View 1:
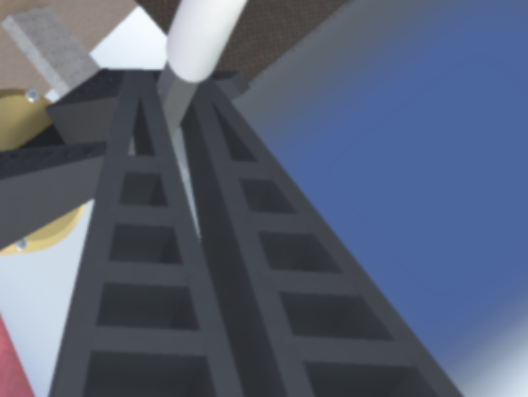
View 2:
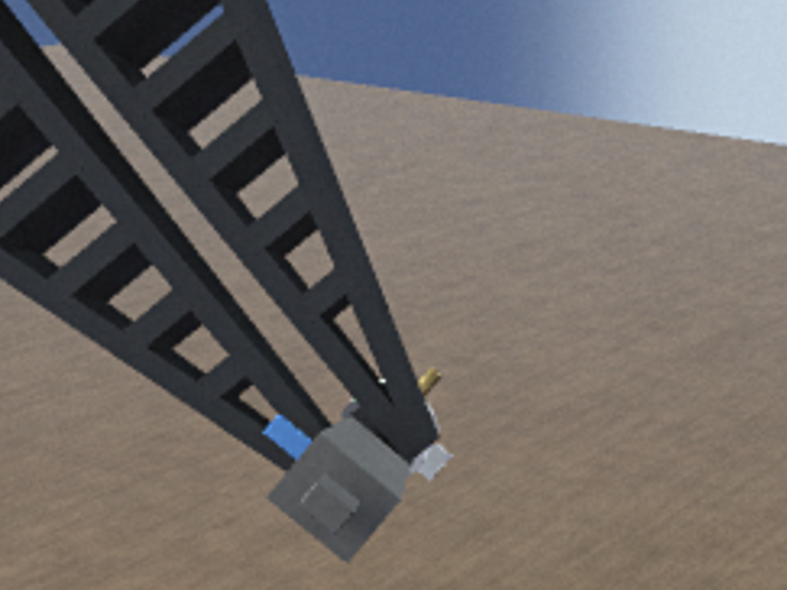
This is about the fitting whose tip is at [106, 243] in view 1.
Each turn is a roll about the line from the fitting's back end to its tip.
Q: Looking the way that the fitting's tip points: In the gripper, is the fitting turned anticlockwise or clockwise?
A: Clockwise
